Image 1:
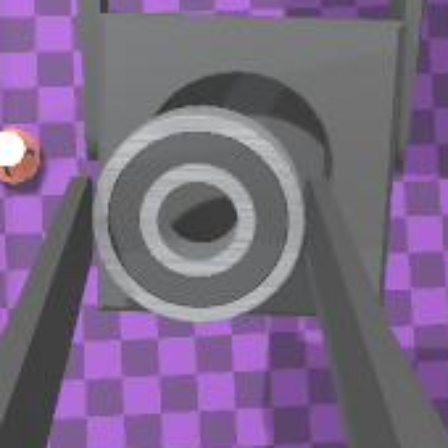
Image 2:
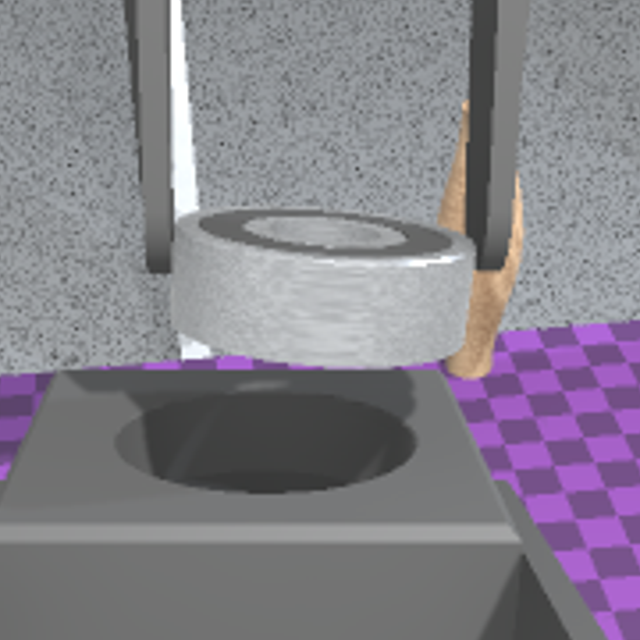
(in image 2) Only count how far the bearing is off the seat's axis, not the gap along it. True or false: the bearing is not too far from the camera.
False
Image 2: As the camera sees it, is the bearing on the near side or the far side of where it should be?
the far side
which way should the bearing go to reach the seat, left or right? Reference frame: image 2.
left
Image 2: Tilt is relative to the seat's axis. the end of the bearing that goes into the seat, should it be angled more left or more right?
right
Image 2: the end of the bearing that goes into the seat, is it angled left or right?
left
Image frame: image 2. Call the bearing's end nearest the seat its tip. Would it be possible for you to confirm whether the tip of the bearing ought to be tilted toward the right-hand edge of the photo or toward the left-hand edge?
It ought to be tilted toward the right-hand edge.
